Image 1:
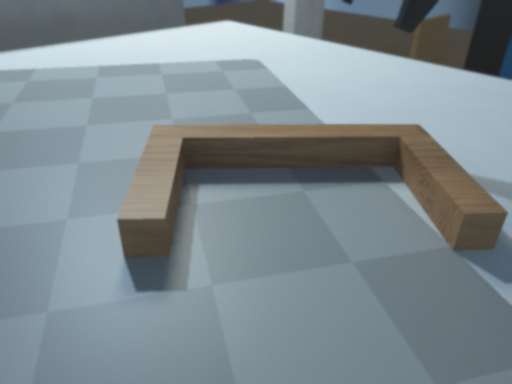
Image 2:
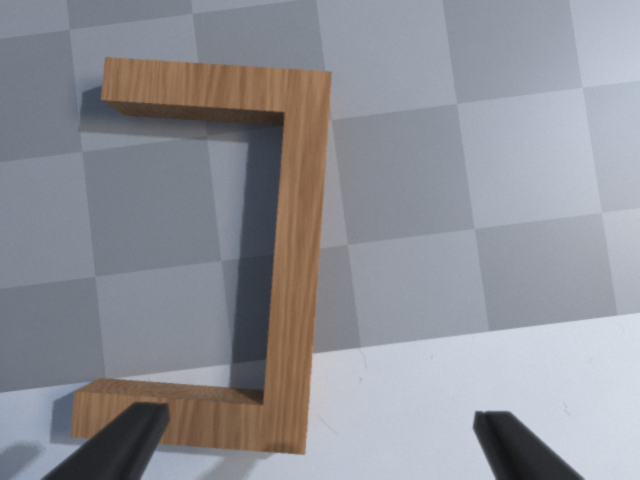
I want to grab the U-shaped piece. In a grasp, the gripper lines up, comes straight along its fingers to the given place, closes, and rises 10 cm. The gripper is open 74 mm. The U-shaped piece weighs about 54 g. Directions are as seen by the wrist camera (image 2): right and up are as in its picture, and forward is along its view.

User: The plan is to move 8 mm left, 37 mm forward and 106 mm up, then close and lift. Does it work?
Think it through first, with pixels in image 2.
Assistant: Open fingertips: [185, 46] and [408, 49]
Their height above the table: 42 mm
Way in: clear.
Between the pads: nothing. They close 68 mm to the side of it.
Answer: No
